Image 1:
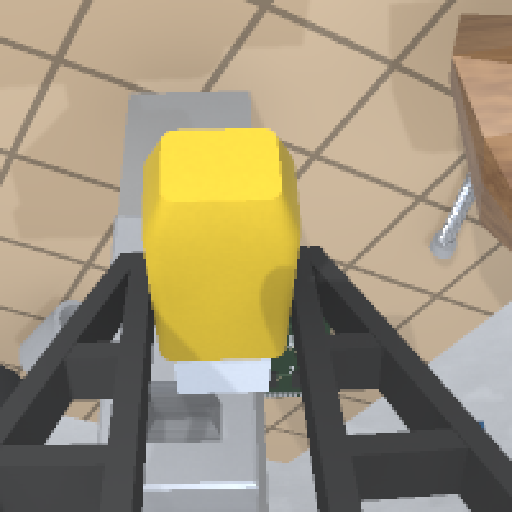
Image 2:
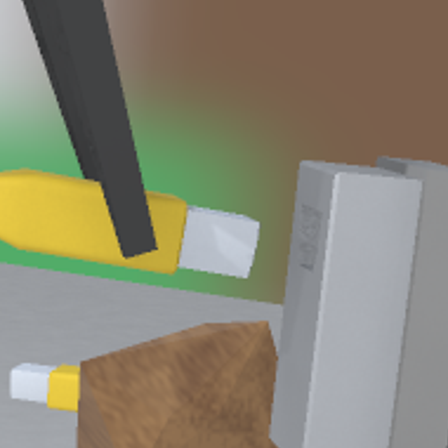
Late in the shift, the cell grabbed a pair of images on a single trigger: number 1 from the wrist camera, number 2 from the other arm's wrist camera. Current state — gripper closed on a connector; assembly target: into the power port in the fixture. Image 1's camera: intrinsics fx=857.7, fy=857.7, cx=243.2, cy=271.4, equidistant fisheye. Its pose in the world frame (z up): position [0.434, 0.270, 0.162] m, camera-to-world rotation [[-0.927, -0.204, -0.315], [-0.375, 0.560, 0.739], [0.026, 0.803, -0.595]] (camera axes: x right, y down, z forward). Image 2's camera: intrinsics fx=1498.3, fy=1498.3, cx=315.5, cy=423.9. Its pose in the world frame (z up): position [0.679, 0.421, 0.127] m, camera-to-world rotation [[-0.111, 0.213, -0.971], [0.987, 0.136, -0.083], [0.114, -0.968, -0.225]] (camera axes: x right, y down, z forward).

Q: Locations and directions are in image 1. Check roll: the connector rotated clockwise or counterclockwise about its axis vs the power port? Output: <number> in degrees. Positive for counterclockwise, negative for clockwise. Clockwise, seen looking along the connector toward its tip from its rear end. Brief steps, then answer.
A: Across its tip, its midline runs from [177, 363] to [266, 360]
Matched to the power port, that would run from [177, 362] to [266, 361]
So it's rolled about 1° counterclockwise
Answer: 1

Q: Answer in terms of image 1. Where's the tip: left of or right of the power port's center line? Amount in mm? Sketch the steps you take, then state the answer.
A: Tip at [221, 362], power port at [177, 411]
Gap along the axis ≈ 9.7 mm
Pushed straight in, it lands at [223, 391]
Its miss has a component of 47.4 px right
Scale that way ≈ 6.01 px/mm
Offset = 47.4 / 6.01 = 7.9 mm
Answer: 7.9 mm right

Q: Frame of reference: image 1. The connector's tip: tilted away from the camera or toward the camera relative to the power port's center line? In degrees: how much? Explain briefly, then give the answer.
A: Tip at [221, 362]
30 mm back along its center line: [220, 259]
If it were straight, that would be at [216, 243]
The difference has a component of 16.0 px toward the camera
At about 6.15 px/mm, that's 16.0 / 6.15 = 2.6 mm
Its rear end leans asin(2.6 / 30) = 5° that way, so its tip points away from the camera
Answer: 5° away

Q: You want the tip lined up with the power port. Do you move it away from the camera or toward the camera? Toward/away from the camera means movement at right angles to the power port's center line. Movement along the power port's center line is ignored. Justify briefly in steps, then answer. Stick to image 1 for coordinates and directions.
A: Image 1: tip at [221, 362], power port at [177, 411]
Image 2: tip at [248, 247], power port at [308, 237]
Let g be the gap along the axis, d the offset away from image 1's camera, and s the offset to the right in image 1
s ≈ 7.9 mm
In image 1 it looks 6.7 mm out along the axis: 0.46 g + 0.89 d - 0.05 s = 6.7
In image 2 it looks 11.5 mm out along the axis: 0.96 g + 0.01 d + 0.27 s = 11.5
Solving: g = 9.7 mm, d = 2.9 mm
Answer: Toward
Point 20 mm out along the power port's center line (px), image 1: [168, 348]
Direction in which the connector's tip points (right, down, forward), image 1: [-0.02, 0.52, 0.85]
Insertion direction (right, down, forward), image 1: [0.00, 0.60, 0.80]
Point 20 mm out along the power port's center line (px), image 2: [205, 229]
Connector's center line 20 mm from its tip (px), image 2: [146, 229]
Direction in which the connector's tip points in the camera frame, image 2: [0.95, 0.13, 0.29]
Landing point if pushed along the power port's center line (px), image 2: [295, 251]
